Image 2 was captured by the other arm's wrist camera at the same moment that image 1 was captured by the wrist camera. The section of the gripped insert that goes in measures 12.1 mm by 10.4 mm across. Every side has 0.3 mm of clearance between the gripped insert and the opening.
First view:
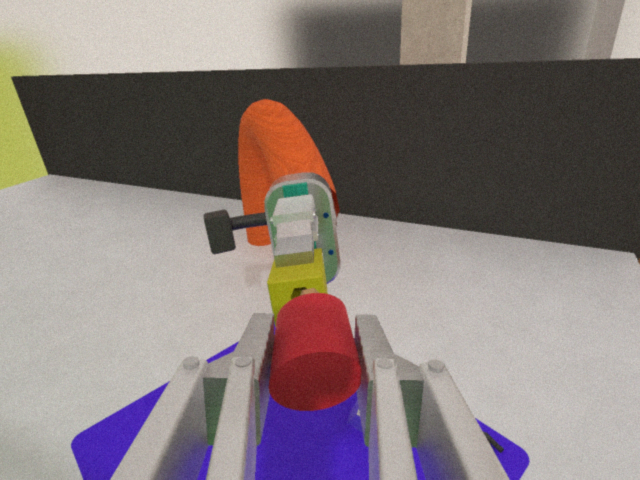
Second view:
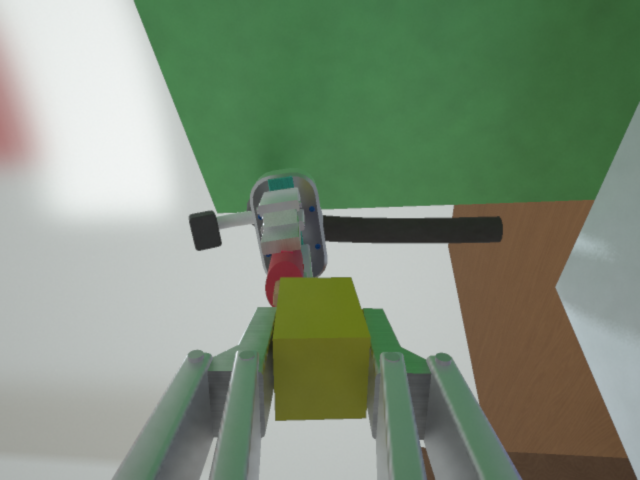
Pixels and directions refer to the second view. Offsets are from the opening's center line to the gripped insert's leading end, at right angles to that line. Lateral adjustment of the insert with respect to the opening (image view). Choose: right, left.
Right
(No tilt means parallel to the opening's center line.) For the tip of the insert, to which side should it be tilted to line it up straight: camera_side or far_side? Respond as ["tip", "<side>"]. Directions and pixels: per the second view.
["tip", "far_side"]
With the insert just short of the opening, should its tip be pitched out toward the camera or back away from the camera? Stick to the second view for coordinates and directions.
Back away from the camera
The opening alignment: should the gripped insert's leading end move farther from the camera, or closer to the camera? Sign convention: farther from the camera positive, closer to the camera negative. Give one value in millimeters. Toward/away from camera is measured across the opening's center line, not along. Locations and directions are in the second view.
-7.9
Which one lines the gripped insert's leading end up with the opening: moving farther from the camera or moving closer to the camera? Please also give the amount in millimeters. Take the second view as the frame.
Closer, 7.9 mm
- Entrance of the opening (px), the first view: x=301, y=296
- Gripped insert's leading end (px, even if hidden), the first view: x=310, y=298
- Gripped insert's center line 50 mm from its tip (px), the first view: x=314, y=355
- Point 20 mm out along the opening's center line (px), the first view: x=299, y=312
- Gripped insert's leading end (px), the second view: x=282, y=300
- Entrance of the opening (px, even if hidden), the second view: x=305, y=313
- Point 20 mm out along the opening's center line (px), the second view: x=304, y=294
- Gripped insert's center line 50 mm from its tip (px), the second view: x=286, y=269
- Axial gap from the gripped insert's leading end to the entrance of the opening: 28.9 mm
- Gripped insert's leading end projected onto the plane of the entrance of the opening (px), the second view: x=280, y=328
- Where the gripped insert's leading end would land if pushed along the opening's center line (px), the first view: x=311, y=276
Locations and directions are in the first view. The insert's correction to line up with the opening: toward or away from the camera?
Away
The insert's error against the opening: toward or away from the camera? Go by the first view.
Toward
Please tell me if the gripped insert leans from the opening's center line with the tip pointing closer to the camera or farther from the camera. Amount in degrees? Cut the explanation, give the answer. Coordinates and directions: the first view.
Farther, 1°
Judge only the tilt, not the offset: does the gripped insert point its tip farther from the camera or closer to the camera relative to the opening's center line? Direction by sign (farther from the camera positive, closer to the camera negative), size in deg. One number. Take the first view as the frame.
+1
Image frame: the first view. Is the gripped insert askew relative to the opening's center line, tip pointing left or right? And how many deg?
Left, 2°
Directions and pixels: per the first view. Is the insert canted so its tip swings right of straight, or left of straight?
Left
